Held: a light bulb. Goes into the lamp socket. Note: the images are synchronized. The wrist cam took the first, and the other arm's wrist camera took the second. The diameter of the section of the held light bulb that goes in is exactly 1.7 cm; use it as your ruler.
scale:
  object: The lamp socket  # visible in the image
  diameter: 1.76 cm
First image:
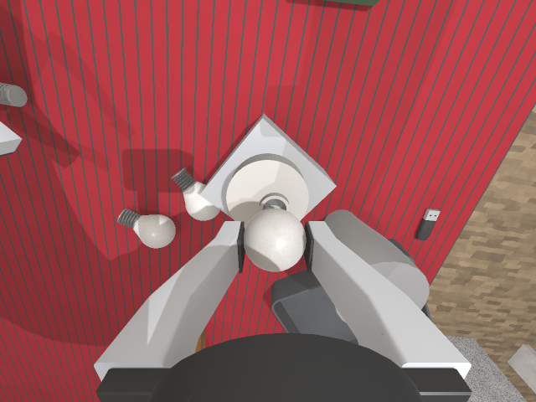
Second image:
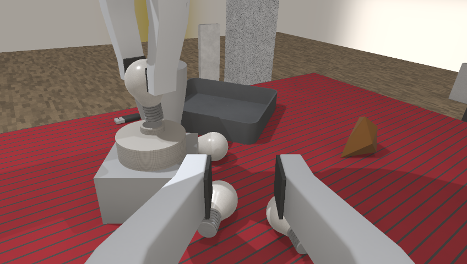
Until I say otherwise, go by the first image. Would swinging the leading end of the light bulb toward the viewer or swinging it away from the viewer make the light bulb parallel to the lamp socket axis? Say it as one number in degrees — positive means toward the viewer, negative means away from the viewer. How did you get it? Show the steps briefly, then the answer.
If it were straight, the light bulb would be seen about 28° from end-on
It's seen about 21° from end-on
Its tail end leans 28 - 21 = 7° toward the viewer, so its leading end points away from the viewer
Answer: +7

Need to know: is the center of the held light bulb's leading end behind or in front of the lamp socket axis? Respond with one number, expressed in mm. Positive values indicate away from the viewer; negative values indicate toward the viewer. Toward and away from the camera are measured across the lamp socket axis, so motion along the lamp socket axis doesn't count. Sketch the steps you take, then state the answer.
The first image: leading end at x=273, y=215, lamp socket at x=274, y=209
The second image: leading end at x=154, y=119, lamp socket at x=152, y=124
Let g be the gap along the axis, d the offset away from the first image's camera, and s the offset to the right in the first image
s ≈ -1.4 mm
In the first image it looks 4.0 mm out along the axis: 0.44 g + 0.9 d + 0.01 s = 4.0
In the second image it looks 4.4 mm out along the axis: 0.9 g + 0.23 d + 0.37 s = 4.4
Solving: g = 4.9 mm, d = 2.0 mm
Answer: +2.0

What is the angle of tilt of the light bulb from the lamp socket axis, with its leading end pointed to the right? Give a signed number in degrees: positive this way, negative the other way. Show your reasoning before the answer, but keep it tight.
Leading end at x=273, y=215
50 mm back along its center line: x=275, y=250
If it were straight, that would be at x=274, y=259
The difference has a component of 0.9 px to the right
At about 1.92 px/mm, that's 0.9 / 1.92 = 0.5 mm
Its tail end leans asin(0.5 / 50) = 1° that way, so its leading end points to the left
Answer: -1

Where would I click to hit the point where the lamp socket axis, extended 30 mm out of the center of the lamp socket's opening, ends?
x=275, y=231

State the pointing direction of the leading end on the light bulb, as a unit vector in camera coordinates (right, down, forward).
[0.00, -0.30, 0.95]

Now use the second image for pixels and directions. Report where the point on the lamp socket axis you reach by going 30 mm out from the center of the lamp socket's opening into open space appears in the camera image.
x=149, y=93

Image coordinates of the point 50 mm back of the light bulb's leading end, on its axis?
x=143, y=66

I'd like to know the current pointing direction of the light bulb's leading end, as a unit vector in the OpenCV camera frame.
[0.04, 0.85, 0.52]

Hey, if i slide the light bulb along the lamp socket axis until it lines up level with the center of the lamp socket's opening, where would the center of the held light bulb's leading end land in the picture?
x=155, y=123

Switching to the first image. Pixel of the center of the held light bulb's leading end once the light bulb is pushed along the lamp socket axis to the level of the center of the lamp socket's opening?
x=272, y=212
